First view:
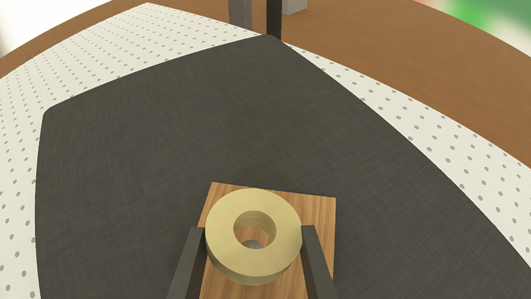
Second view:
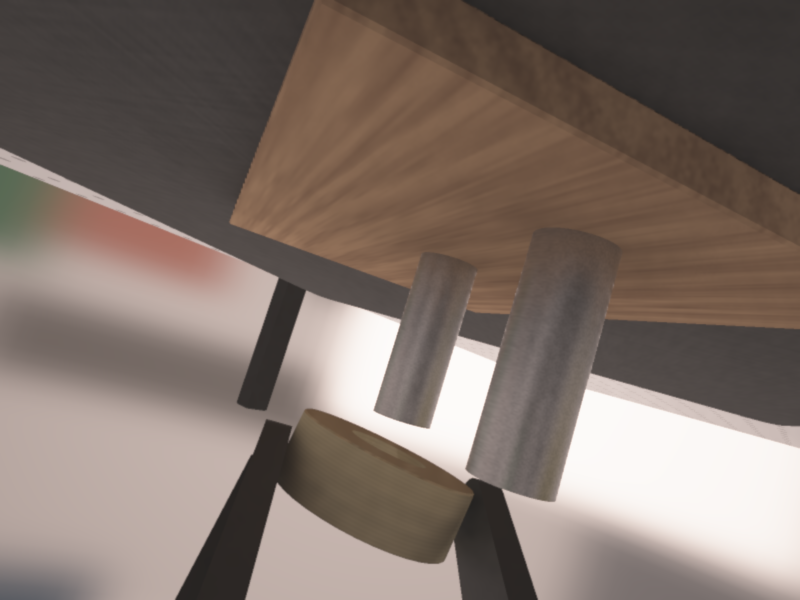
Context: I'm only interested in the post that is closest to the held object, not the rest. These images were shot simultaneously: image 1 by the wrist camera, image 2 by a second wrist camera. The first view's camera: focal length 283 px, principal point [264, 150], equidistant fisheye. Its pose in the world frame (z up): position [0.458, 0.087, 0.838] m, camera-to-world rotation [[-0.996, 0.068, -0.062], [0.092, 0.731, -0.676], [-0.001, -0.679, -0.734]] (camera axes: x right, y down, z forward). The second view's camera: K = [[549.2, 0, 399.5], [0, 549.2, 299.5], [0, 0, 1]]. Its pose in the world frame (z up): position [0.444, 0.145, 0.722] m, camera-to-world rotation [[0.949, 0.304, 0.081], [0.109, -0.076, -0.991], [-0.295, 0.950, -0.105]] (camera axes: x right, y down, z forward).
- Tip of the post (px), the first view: [250, 252]
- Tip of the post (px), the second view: [401, 419]
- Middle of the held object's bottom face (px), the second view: [389, 448]
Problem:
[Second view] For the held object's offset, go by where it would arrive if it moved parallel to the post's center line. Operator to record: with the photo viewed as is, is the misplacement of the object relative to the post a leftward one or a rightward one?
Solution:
Leftward
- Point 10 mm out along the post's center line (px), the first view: [249, 241]
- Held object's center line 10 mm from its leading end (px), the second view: [365, 499]
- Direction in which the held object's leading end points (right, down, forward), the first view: [-0.15, 0.66, 0.73]
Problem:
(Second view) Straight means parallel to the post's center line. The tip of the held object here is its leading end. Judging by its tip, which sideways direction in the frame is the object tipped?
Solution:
Right
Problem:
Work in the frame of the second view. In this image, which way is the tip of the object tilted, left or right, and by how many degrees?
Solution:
Right, 8.5 degrees
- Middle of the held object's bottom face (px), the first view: [251, 242]
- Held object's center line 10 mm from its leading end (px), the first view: [254, 231]
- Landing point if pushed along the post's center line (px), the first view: [251, 248]
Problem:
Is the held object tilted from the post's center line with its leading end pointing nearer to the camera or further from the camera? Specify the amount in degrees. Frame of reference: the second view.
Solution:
2.9° further
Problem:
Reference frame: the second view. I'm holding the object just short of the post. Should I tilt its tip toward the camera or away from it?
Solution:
Toward the camera.
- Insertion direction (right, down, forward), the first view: [0.00, 0.68, 0.73]
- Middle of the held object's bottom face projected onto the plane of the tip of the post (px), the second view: [398, 417]
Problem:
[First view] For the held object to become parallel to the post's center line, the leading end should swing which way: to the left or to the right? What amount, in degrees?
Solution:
8.8° right
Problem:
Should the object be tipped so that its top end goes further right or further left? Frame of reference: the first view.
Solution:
left
